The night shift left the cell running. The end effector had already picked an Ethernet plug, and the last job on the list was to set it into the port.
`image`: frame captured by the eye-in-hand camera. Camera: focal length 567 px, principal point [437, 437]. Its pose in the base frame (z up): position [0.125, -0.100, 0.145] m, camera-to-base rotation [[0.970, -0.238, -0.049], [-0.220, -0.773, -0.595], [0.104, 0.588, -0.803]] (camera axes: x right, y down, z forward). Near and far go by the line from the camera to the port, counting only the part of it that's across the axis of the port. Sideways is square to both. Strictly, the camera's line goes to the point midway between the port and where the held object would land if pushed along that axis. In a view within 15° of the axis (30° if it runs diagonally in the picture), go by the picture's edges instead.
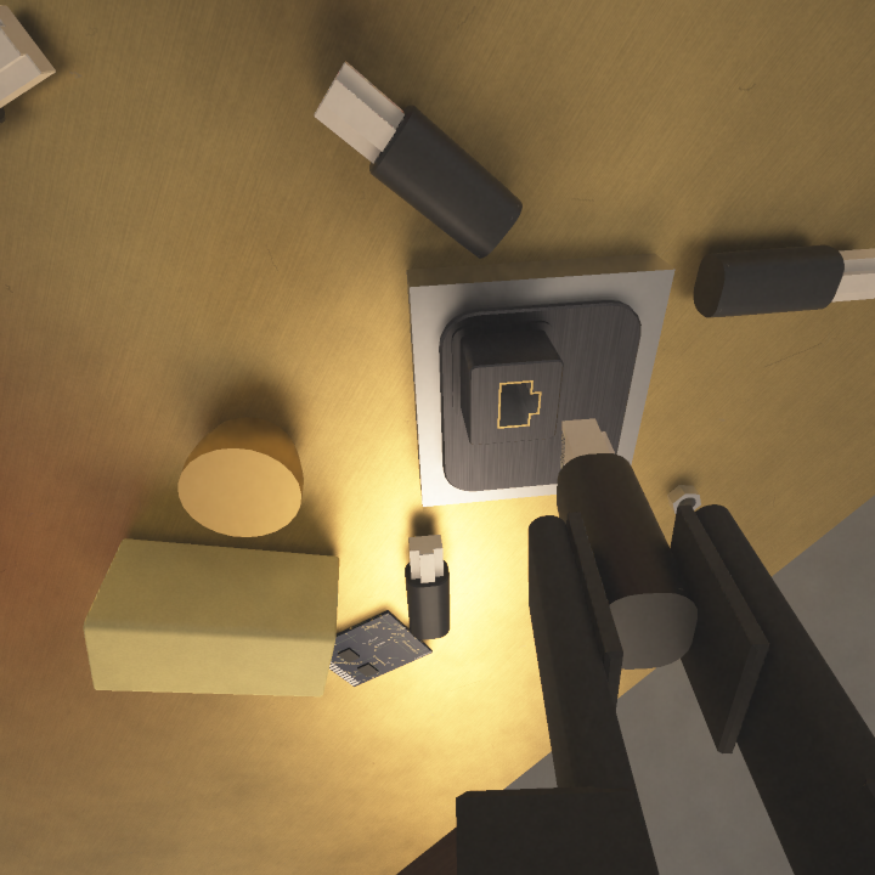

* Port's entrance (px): [514, 405]
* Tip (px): [577, 443]
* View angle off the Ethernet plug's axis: 36°
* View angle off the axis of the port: 36°
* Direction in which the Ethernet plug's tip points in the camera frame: [0.01, -0.54, 0.84]
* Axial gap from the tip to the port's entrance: 21.7 mm
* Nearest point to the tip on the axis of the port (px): [536, 460]
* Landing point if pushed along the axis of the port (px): [549, 388]
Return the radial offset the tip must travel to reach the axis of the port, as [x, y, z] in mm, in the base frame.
[-8.8, -2.2, 0.0]
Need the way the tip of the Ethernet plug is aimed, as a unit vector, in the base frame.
[0.10, -0.08, -0.99]
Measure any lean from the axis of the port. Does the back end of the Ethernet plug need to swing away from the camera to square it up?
Yes
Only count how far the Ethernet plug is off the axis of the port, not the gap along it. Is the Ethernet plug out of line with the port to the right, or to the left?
right
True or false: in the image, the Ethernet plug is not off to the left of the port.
True
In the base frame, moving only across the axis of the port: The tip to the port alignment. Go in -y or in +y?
-y
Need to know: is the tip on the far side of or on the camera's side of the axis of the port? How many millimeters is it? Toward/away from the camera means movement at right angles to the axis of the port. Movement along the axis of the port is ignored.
Camera's side, 0.2 mm
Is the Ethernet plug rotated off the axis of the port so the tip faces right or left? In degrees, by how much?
Right, 5°
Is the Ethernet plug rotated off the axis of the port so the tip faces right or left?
Right
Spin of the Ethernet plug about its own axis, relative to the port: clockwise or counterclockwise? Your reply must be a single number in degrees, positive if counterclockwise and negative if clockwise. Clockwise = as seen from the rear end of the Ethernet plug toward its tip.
4
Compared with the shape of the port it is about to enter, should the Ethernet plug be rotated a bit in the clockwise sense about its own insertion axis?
Yes
